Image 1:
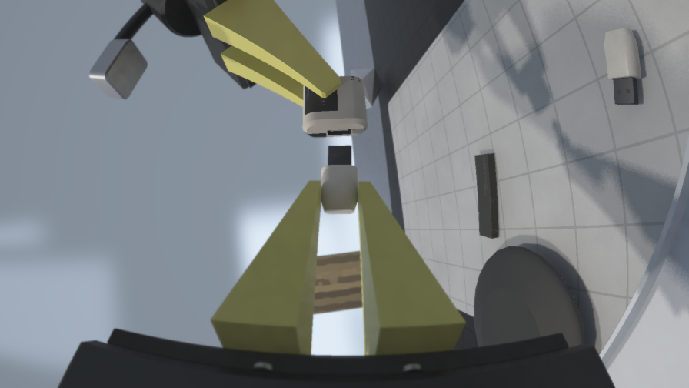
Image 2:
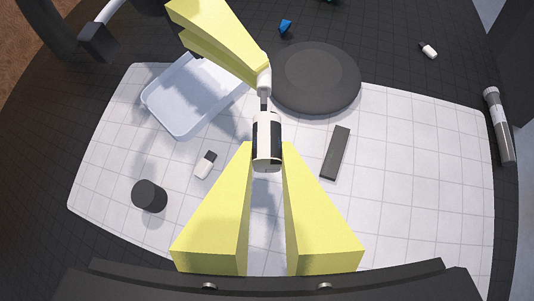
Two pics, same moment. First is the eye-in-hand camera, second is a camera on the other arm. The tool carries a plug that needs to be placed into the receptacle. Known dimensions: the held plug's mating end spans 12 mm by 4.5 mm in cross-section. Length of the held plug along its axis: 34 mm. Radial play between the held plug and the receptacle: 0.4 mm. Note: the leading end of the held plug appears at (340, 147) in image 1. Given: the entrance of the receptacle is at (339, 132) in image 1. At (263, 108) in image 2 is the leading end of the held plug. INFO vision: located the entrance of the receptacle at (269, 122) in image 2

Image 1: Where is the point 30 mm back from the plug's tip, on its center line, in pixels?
(339, 203)

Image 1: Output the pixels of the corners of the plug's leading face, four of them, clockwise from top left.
(328, 145), (351, 145), (351, 149), (328, 149)

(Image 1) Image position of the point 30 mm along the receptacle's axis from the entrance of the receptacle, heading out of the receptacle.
(341, 184)

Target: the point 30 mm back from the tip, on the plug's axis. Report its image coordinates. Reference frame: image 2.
(264, 70)

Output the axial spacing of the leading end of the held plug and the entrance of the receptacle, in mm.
11.1 mm

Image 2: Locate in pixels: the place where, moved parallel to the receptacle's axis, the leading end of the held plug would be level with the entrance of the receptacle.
(263, 122)

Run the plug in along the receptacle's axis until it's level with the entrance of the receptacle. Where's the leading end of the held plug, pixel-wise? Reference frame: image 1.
(339, 128)

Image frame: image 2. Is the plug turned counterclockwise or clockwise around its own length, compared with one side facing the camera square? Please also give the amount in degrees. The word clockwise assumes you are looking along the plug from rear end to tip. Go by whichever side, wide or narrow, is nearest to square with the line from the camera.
Counterclockwise, 1°

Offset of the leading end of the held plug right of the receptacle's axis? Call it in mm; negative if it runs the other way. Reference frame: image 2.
-4.0

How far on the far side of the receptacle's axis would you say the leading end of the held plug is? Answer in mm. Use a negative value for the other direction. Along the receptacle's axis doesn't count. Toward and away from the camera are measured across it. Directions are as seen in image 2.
0.1

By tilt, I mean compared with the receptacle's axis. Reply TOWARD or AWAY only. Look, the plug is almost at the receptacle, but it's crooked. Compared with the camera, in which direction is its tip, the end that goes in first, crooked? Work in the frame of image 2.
AWAY

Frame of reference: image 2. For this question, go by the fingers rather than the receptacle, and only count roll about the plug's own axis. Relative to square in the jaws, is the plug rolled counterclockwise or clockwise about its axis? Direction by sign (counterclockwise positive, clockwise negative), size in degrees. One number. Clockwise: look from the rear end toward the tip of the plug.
3

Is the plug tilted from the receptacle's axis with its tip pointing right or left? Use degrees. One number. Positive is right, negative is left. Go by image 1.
3
